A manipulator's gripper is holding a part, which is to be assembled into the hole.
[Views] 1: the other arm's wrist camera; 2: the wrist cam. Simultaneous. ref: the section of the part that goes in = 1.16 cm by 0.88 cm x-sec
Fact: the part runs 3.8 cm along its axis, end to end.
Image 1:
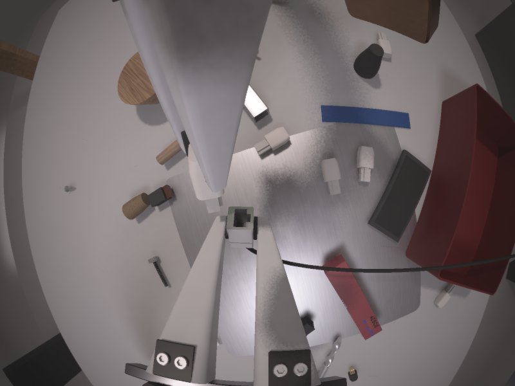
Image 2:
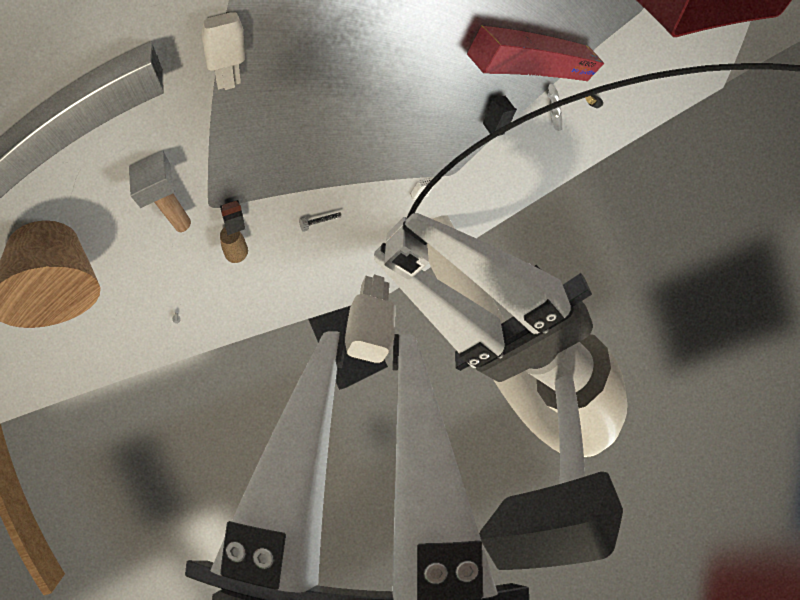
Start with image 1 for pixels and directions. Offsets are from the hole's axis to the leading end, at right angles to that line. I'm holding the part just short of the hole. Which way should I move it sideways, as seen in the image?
Right.
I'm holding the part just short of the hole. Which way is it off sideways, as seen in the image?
Left.
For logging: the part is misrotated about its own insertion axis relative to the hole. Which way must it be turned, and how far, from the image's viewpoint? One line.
clockwise 17 degrees
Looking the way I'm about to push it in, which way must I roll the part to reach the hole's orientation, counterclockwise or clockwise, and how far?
Clockwise, 17°.
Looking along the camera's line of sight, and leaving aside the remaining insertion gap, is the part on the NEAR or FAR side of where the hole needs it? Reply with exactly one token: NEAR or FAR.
FAR
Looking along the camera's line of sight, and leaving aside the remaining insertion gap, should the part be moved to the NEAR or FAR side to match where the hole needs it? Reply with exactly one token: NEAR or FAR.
NEAR
